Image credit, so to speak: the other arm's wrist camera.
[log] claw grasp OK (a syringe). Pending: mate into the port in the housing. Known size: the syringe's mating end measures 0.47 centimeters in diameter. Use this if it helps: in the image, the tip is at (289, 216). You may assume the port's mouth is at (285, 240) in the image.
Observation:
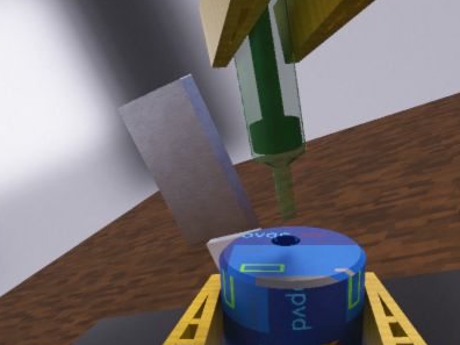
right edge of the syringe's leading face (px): (296, 215)
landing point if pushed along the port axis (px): (289, 247)
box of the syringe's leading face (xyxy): [281, 213, 296, 219]
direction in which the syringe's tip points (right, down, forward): [0.15, 0.89, 0.43]
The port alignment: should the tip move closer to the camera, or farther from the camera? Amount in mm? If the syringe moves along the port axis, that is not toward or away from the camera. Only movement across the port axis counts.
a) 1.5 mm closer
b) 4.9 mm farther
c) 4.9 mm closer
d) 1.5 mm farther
b
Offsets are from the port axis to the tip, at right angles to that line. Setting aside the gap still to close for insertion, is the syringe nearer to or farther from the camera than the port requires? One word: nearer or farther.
nearer
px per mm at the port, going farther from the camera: 1.4
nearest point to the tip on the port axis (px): (285, 210)
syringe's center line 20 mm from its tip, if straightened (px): (287, 139)
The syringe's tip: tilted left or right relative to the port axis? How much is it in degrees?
7° right
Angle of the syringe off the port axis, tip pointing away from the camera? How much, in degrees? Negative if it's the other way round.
3
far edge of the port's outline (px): (285, 235)
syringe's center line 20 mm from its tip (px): (277, 141)
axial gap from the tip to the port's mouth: 8.7 mm
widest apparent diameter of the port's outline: 29 px
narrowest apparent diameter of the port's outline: 11 px
